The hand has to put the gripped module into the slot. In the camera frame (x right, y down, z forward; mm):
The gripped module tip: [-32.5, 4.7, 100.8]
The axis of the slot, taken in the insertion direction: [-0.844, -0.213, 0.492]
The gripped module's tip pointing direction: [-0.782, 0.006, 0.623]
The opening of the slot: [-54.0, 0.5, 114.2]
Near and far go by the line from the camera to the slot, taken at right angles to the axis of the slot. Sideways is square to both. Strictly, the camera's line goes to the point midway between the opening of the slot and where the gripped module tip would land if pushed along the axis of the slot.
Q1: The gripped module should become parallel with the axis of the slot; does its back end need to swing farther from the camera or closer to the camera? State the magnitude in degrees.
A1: Farther, 12°

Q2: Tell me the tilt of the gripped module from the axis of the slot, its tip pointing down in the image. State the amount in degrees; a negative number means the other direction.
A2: +9

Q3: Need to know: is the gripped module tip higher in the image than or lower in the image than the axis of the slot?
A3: Higher

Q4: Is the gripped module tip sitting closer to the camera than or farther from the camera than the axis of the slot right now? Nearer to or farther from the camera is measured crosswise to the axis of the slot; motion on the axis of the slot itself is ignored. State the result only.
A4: Closer
